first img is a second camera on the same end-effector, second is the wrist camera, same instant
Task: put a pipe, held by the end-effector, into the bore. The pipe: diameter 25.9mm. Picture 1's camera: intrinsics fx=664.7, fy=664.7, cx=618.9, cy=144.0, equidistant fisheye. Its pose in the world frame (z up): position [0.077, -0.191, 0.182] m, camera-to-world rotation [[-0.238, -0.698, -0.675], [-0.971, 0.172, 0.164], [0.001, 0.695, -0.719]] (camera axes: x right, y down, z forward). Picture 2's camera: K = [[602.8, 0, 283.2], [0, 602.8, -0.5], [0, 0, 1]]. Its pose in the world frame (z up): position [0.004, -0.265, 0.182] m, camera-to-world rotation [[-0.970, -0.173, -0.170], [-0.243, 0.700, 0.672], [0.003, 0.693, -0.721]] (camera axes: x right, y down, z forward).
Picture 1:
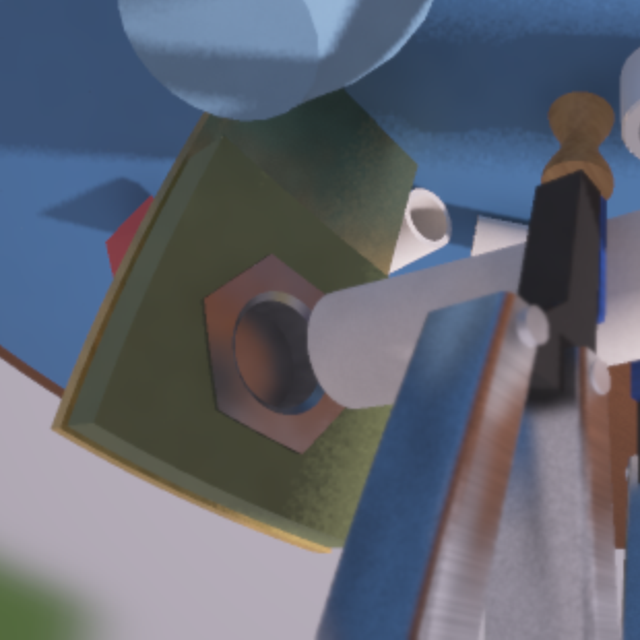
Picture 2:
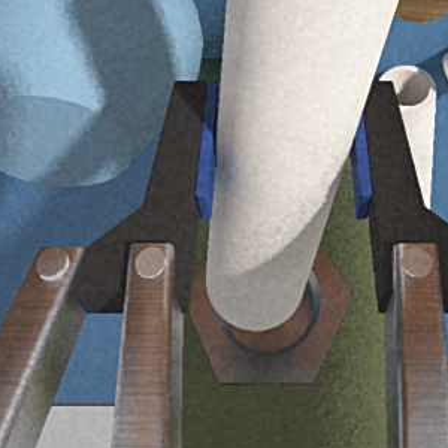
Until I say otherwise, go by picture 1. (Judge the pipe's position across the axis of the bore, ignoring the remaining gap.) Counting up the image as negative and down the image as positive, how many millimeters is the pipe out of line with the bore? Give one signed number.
+2.9 mm

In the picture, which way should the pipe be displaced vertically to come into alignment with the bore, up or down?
Up

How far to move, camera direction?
5.7 mm away from the camera.

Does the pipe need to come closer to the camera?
No.

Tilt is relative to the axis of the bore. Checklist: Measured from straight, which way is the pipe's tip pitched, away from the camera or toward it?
The tip is pitched 7° toward the camera.

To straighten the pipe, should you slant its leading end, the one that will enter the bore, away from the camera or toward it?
away

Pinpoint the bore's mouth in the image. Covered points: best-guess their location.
(284, 352)

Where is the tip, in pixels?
(348, 349)

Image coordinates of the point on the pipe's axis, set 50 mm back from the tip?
(554, 306)

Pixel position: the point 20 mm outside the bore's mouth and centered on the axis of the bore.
(333, 340)

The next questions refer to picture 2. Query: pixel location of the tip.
(255, 278)

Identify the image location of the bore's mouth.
(267, 298)

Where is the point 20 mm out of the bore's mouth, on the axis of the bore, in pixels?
(266, 271)

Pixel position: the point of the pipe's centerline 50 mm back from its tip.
(276, 171)

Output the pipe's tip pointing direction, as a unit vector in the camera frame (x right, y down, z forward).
[-0.12, 0.75, 0.65]

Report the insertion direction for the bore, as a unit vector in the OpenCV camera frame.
[0.00, 0.72, 0.69]

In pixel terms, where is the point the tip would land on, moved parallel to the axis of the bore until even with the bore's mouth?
(258, 318)

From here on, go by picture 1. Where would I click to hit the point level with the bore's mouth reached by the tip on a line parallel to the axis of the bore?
(270, 367)
